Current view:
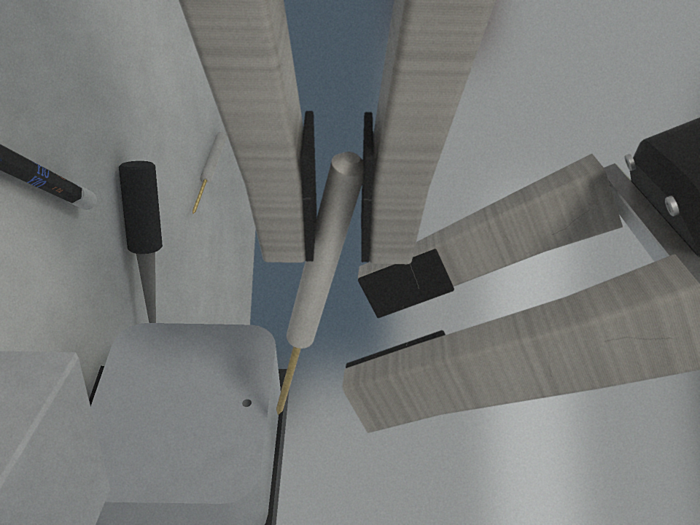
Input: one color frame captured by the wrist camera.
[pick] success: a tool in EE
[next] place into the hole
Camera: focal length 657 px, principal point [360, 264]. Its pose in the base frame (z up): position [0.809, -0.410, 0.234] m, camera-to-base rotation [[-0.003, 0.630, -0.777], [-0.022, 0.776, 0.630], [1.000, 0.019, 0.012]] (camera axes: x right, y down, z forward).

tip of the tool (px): [278, 414]
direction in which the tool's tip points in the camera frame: [-0.23, 0.67, 0.70]
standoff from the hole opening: 7.4 mm
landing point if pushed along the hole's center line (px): [279, 426]
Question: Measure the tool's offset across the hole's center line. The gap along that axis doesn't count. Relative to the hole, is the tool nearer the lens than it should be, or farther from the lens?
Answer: Nearer
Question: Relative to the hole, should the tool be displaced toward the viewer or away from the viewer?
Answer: Away from the viewer
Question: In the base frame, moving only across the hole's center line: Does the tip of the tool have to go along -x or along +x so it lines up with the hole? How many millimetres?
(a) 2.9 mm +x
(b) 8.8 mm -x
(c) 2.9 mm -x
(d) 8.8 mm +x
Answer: b
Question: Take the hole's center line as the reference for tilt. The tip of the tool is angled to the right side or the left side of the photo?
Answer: It is angled to the left side.
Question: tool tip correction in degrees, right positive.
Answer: 12
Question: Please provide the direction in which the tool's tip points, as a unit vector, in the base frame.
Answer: [-0.12, 0.97, -0.21]
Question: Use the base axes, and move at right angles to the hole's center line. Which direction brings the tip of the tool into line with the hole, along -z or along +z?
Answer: -z
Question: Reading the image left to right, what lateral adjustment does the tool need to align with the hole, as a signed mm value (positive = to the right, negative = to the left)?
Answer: -9.4 mm
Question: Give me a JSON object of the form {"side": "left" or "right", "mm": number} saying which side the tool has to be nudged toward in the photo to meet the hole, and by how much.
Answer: {"side": "left", "mm": 9.4}
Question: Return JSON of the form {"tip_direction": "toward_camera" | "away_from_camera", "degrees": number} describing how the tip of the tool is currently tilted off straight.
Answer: {"tip_direction": "away_from_camera", "degrees": 4}
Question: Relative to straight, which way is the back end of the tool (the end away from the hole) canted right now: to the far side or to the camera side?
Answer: Camera side
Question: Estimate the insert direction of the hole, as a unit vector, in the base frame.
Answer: [-0.11, 0.99, 0.00]
